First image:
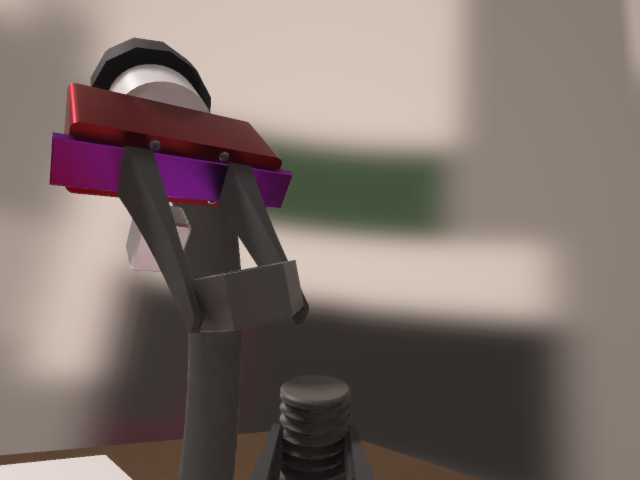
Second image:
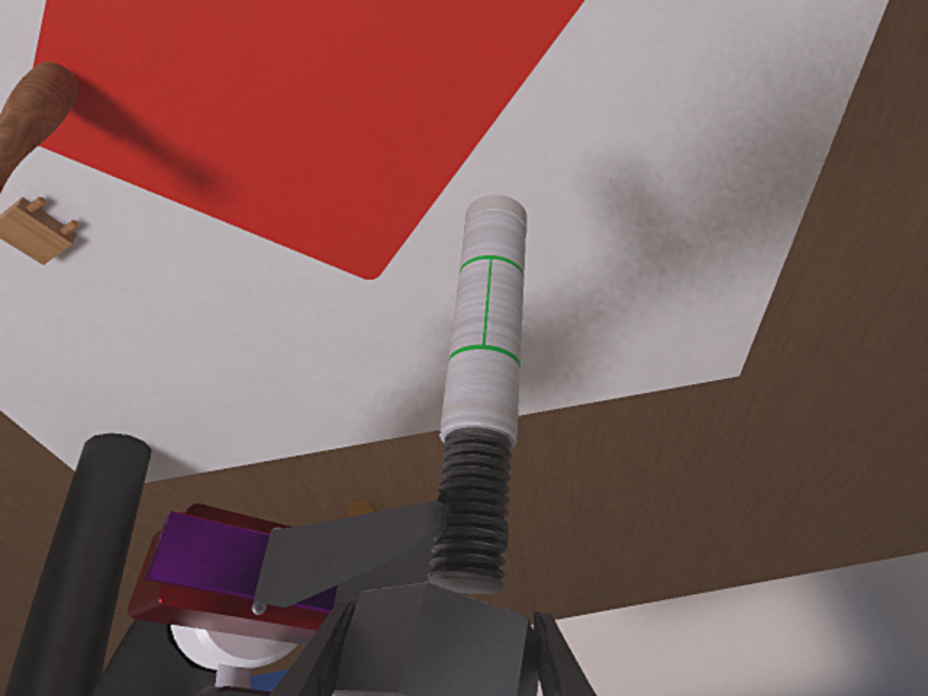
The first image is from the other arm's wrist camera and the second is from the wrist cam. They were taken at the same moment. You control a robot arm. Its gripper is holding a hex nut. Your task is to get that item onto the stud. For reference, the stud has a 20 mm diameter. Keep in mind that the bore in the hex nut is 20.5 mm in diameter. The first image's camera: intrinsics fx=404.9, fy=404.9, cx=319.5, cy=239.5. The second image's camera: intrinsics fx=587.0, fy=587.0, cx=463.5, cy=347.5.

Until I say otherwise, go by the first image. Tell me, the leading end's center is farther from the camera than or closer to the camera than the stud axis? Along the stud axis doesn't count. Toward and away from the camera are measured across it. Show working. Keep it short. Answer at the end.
The first image: leading end at [253, 318], stud at [315, 386]
The second image: leading end at [453, 621], stud at [465, 586]
Let g be the gap along the axis, d the offset away from the first image's camera, and s the offset to the right in the first image
s ≈ -19.0 mm
In the first image it looks 21.5 mm out along the axis: 0.93 g + 0.37 d + 0.03 s = 21.5
In the second image it looks 6.4 mm out along the axis: 0.98 g - 0.15 d + 0.09 s = 6.4
Solving: g = 12.6 mm, d = 28.1 mm
Answer: farther
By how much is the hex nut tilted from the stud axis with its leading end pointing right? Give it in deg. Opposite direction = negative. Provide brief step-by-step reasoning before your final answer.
Leading end at [253, 318]
10 mm back along its center line: [248, 289]
If it were straight, that would be at [254, 289]
The difference has a component of 6.0 px left
At about 2.96 px/mm, that's 6.0 / 2.96 = 2.0 mm
Its back end leans asin(2.0 / 10) = 12° that way, so its leading end points right
Answer: 12
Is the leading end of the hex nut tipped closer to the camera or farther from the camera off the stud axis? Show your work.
If it were straight, the hex nut would be seen about 77° from end-on
It's seen about 82° from end-on
Its back end leans 82 - 77 = 5° farther from the camera, so its leading end points closer to the camera
Answer: closer
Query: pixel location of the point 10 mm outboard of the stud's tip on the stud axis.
[316, 351]
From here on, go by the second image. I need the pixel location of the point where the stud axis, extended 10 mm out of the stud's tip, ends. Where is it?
[462, 630]
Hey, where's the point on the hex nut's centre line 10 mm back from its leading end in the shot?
[440, 678]
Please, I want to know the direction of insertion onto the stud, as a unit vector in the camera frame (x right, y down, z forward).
[0.09, -0.84, 0.53]
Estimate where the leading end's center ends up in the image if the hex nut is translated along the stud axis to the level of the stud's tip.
[459, 553]
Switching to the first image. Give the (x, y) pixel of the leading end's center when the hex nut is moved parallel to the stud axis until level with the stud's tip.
[253, 355]
